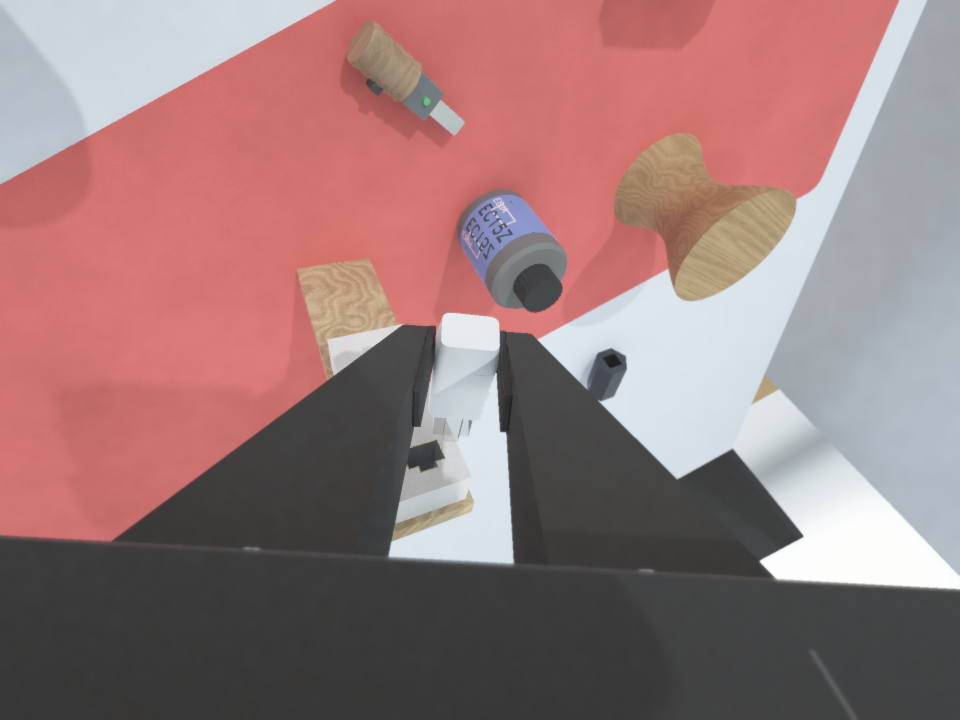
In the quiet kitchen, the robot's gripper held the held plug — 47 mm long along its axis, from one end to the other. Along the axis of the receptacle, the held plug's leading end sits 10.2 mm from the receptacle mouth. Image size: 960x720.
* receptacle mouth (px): (423, 454)
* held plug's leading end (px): (450, 426)
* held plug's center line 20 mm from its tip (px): (457, 392)
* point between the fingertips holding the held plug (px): (466, 343)
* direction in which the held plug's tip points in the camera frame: [-0.15, 0.61, 0.78]
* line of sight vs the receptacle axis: 28°
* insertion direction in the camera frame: [-0.14, 0.63, 0.76]
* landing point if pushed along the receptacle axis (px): (447, 442)
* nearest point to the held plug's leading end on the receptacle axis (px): (424, 438)
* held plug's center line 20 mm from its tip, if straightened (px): (456, 390)
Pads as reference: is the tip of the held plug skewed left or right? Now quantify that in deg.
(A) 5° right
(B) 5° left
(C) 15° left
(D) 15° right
B
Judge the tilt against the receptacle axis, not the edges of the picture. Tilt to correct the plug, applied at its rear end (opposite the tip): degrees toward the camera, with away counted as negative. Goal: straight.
-2°
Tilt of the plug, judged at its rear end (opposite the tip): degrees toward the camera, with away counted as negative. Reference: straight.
2°
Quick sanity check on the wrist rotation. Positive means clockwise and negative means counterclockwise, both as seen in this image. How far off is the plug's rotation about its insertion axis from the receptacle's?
23°
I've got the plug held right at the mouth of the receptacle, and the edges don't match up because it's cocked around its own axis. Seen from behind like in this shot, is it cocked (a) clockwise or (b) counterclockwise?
a
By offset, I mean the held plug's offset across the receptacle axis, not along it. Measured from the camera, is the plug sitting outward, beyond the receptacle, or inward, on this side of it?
Outward
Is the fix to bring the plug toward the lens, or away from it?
Toward the lens, 5 mm.
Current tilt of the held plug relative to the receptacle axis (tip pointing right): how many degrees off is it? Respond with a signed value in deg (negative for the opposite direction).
-1
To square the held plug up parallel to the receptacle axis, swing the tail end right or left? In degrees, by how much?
1° left
